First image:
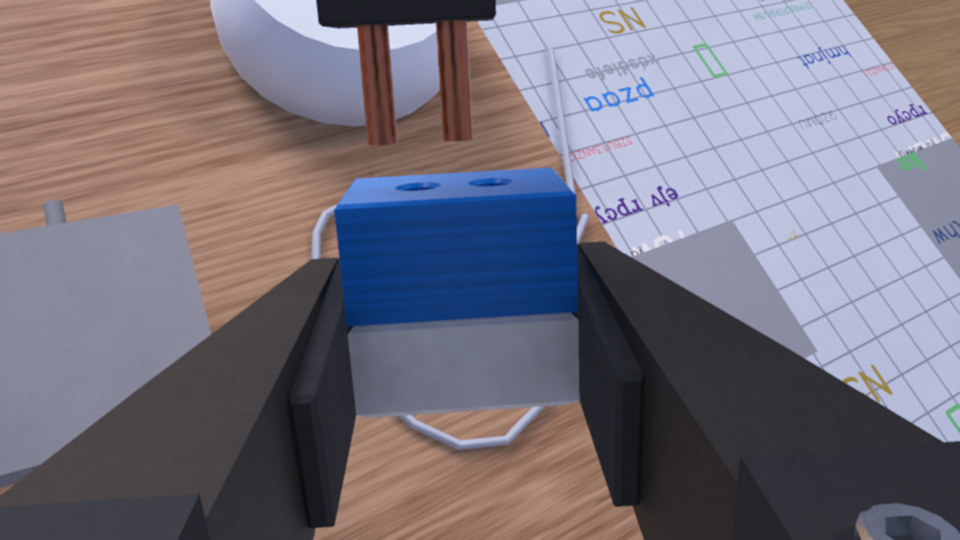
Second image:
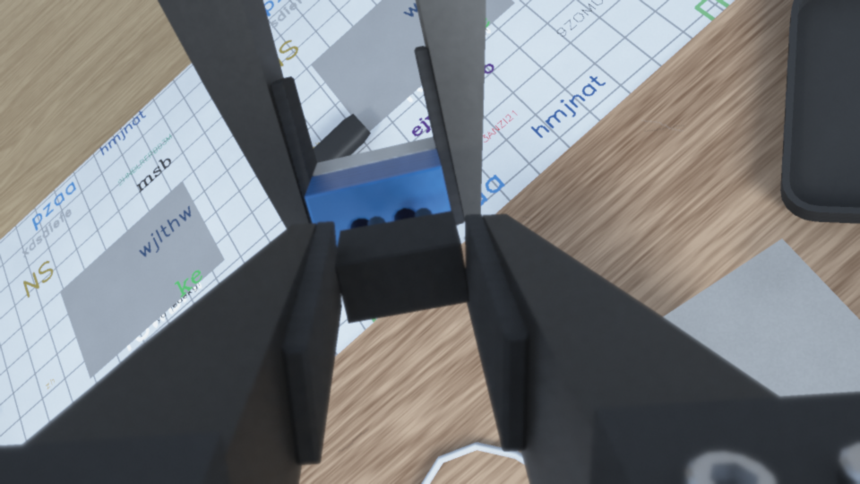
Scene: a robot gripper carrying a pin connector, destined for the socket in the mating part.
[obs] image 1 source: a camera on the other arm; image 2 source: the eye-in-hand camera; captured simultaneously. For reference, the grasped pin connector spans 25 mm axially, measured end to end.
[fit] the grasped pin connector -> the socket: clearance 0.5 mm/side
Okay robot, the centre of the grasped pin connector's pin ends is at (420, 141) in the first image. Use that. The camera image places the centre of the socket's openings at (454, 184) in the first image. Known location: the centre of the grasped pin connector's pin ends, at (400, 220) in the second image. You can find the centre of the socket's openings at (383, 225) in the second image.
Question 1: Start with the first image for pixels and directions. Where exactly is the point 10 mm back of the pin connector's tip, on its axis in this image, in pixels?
(413, 42)
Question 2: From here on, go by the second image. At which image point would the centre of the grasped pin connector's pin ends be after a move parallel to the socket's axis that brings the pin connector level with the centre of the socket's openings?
(399, 210)
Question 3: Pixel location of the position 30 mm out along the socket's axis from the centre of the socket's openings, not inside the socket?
(382, 301)
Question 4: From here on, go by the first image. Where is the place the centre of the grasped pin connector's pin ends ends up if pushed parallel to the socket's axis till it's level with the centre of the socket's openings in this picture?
(423, 189)
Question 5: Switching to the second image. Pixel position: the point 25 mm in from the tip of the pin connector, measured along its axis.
(403, 284)
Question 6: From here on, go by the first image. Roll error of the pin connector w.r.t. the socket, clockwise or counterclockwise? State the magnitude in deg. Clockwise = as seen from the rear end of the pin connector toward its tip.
Clockwise, 3°
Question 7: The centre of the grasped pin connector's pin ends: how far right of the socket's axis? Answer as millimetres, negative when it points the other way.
-3
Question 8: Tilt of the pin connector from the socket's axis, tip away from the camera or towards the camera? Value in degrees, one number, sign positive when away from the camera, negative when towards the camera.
0
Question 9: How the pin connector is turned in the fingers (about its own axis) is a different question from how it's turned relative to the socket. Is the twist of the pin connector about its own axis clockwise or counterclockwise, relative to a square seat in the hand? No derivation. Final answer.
Counterclockwise
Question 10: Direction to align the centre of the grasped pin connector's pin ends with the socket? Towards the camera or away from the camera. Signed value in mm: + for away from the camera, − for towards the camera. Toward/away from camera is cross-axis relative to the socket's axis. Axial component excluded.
2
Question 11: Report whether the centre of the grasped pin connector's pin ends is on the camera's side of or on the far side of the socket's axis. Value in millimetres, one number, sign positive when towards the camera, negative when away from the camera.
2
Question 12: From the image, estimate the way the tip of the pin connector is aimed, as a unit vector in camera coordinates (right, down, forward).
[0.05, 0.96, 0.29]
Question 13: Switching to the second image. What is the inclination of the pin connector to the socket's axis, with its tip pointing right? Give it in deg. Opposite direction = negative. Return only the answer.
0
